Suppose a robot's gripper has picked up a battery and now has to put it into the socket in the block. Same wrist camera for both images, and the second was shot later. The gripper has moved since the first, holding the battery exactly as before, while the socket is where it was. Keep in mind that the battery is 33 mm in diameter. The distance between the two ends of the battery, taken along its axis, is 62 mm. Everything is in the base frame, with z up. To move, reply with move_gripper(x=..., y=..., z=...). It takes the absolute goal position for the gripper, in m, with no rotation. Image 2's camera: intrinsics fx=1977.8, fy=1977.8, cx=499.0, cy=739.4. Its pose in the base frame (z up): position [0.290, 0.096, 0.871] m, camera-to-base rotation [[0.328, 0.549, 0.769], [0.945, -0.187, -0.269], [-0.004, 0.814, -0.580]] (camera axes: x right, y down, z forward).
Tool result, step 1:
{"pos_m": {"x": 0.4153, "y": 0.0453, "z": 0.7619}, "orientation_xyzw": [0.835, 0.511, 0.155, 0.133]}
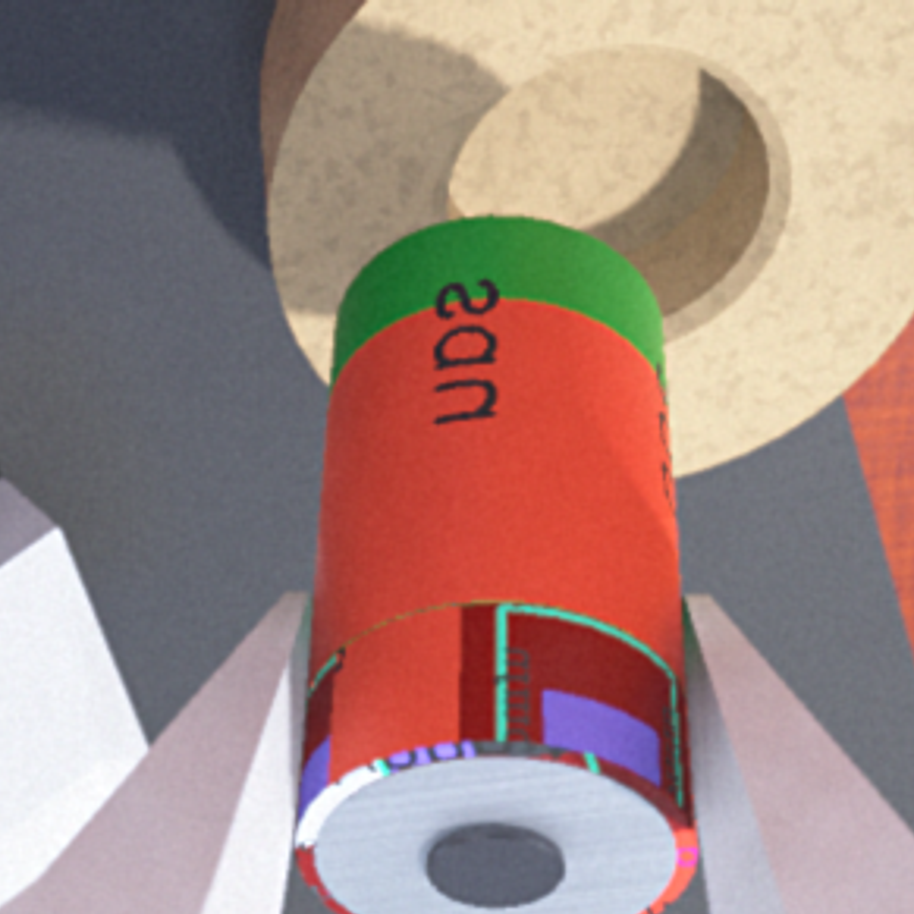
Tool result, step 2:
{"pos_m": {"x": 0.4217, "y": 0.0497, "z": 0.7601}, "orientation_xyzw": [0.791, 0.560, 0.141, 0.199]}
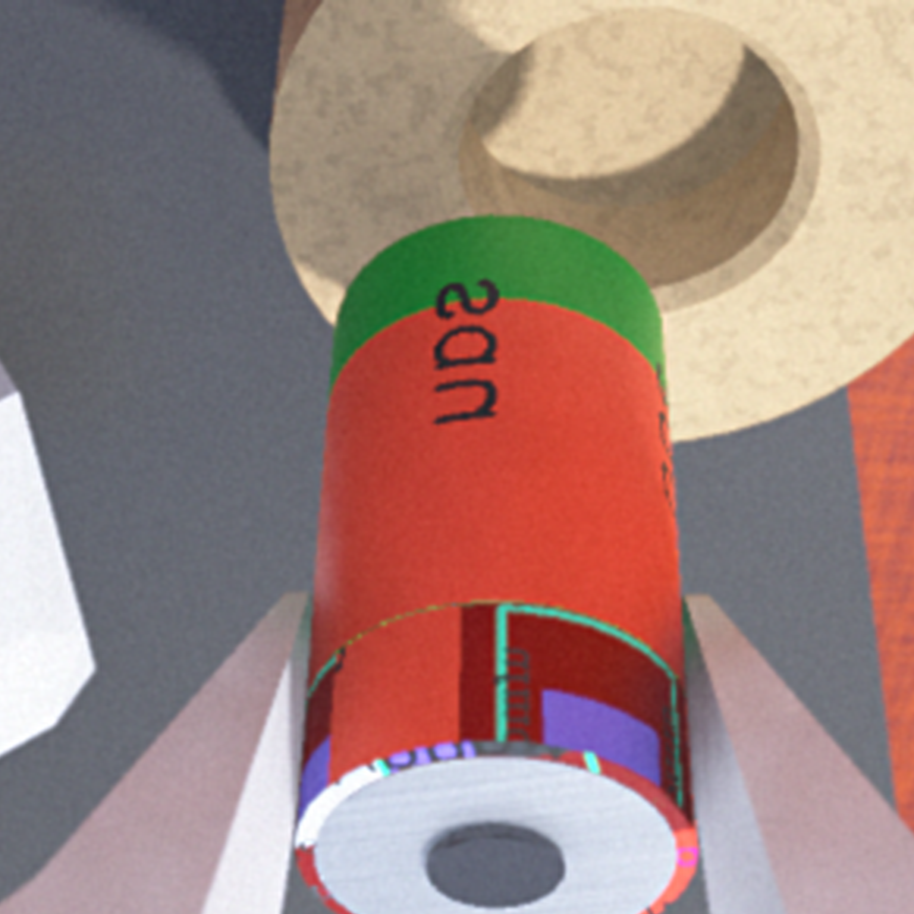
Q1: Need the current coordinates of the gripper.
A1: {"x": 0.4217, "y": 0.0497, "z": 0.7601}
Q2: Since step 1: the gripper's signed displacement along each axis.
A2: {"x": 0.0064, "y": 0.0044, "z": -0.0018}
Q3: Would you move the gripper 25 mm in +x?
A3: move_gripper(x=0.4467, y=0.0497, z=0.7601)
